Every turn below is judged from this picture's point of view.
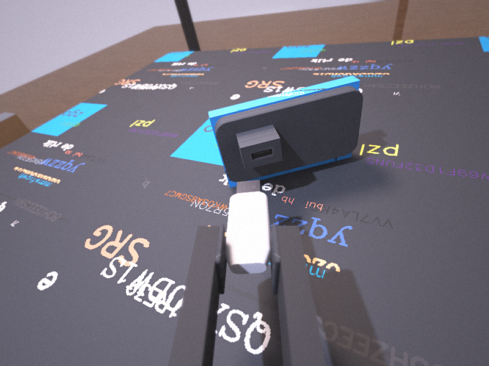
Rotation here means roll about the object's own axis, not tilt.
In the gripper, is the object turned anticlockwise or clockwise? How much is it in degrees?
7° anticlockwise
